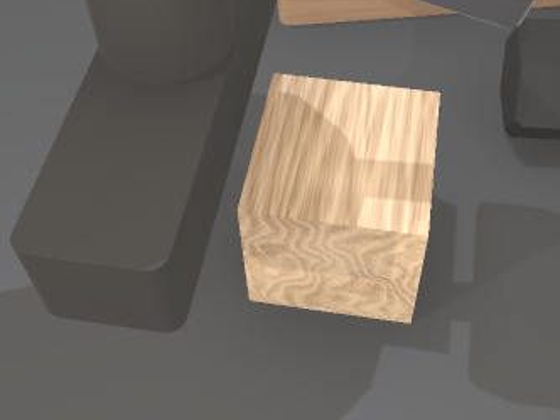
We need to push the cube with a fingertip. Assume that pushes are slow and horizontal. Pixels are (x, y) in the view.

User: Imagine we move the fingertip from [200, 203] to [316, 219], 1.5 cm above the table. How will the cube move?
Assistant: It slides along with almost no turn.
